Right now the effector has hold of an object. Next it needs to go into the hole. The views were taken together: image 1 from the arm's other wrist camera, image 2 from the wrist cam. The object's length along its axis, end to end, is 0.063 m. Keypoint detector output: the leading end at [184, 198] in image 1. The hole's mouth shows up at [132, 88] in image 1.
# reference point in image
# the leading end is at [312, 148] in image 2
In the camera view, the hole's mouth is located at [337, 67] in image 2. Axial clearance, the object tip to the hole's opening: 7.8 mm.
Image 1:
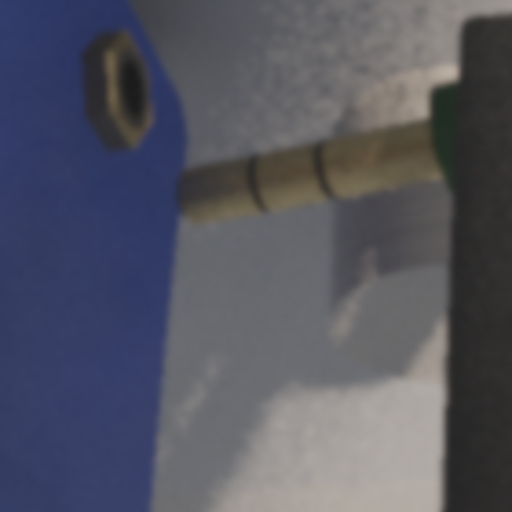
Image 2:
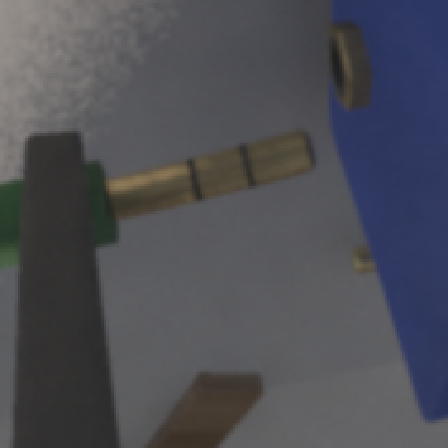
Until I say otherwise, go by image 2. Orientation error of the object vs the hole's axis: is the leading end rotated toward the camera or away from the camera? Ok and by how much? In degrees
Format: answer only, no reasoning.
6° toward
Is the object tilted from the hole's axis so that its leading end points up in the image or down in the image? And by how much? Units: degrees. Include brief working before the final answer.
Leading end at [312, 148]
30 mm back along its center line: [107, 201]
If it were straight, that would be at [101, 183]
The difference has a component of 19.8 px down in the image
At about 6.98 px/mm, that's 19.8 / 6.98 = 2.8 mm
Its rear end leans asin(2.8 / 30) = 5° that way, so its leading end points up in the image
So: 5° up
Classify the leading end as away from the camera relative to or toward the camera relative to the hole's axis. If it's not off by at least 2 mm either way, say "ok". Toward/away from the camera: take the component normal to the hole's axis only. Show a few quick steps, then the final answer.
Image 2: leading end at [312, 148], hole at [337, 67]
Image 1: leading end at [184, 198], hole at [132, 88]
Let g be the gap along the axis, d the offset away from image 2's camera, and s the offset downward in image 2
s ≈ 11.2 mm
In image 2 it looks 5.2 mm out along the axis: 0.98 g + 0.21 d - 0.01 s = 5.2
In image 1 it looks 12.4 mm across the axis (down is positive): -0.99 d + 0.13 s = 12.4
Solving: g = 7.8 mm, d = -11.1 mm
So: Toward
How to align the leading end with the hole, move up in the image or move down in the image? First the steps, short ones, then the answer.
Leading end at [312, 148], hole at [337, 67]
Gap along the axis ≈ 7.8 mm
Pushed straight in, it lands at [365, 138]
Its miss has a component of 75.5 px down in the image
Scale that way ≈ 6.74 px/mm
Offset = 75.5 / 6.74 = 11.2 mm
So: Up
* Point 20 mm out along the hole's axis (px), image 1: [298, 68]
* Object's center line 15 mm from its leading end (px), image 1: [312, 173]
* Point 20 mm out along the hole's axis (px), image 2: [209, 89]
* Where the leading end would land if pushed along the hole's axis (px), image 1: [117, 204]
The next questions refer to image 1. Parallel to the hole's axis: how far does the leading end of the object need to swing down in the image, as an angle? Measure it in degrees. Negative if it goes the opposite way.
-5
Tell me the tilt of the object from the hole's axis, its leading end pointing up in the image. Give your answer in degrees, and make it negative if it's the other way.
-5
